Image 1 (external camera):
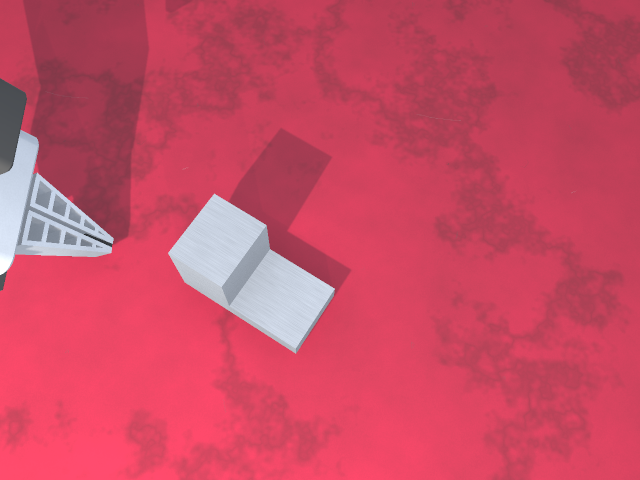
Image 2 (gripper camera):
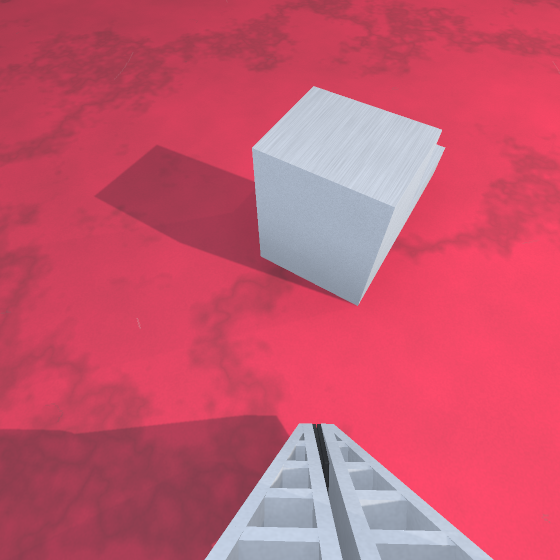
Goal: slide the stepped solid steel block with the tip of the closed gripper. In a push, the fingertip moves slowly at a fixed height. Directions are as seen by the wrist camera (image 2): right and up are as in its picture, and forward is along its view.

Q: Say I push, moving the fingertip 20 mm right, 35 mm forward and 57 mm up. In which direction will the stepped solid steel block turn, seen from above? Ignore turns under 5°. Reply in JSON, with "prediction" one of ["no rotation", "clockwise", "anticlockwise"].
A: {"prediction": "anticlockwise"}
